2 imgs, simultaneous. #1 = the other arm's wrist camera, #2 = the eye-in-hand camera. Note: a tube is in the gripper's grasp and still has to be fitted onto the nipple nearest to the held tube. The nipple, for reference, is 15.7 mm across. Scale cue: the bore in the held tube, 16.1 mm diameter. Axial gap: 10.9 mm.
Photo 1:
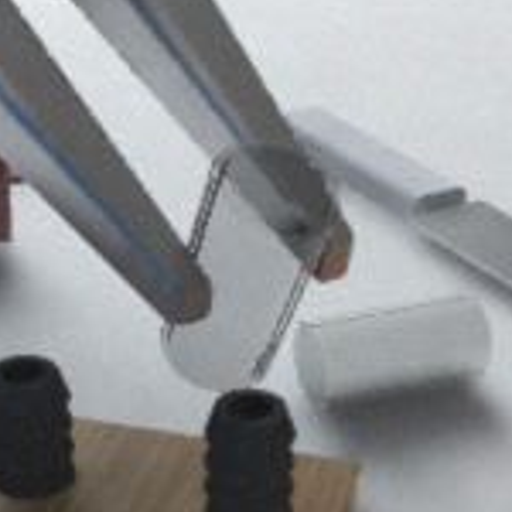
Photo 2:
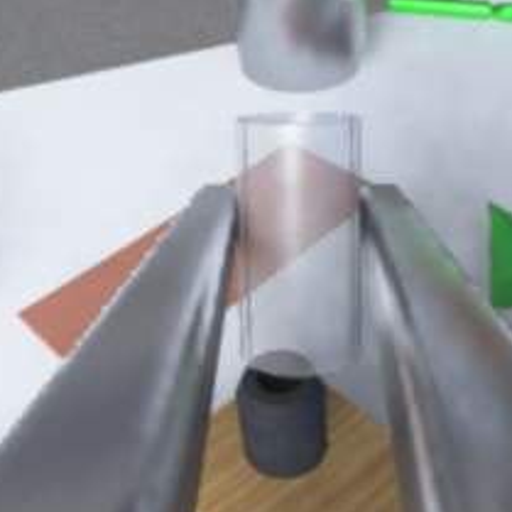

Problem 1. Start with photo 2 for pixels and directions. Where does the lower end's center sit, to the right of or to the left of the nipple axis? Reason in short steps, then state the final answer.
Lower end at [300, 353], nipple at [279, 376]
Gap along the axis ≈ 10.9 mm
Pushed straight on, it lands at [303, 394]
Its miss has a component of 22.8 px right
Scale that way ≈ 6.08 px/mm
Offset = 22.8 / 6.08 = 3.8 mm
Answer: Right

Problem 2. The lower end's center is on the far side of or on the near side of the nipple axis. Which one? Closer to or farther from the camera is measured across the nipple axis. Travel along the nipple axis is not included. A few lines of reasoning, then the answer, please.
Photo 2: lower end at [300, 353], nipple at [279, 376]
Photo 1: lower end at [216, 344], nipple at [250, 407]
Let g be the gap along the axis, d the offset away from photo 2's camera, and s the offset to the right in photo 2
s ≈ 3.8 mm
In photo 2 it looks 3.3 mm out along the axis: 0.62 g + 0.79 d - 0.02 s = 3.3
In photo 1 it looks 9.9 mm out along the axis: 0.85 g - 0.43 d - 0.3 s = 9.9
Solving: g = 10.8 mm, d = -4.2 mm
Answer: Near side

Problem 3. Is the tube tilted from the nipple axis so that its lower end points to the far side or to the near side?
Near side
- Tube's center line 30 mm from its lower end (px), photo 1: [262, 222]
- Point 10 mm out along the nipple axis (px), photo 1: [251, 353]
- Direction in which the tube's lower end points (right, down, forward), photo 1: [-0.23, 0.46, 0.86]
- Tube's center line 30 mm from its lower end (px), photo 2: [298, 164]
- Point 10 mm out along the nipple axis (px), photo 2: [275, 338]
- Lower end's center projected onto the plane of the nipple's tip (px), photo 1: [216, 402]

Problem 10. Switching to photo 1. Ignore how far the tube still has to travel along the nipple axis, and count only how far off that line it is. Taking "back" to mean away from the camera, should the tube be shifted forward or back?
forward

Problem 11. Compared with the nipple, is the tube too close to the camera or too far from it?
Too far
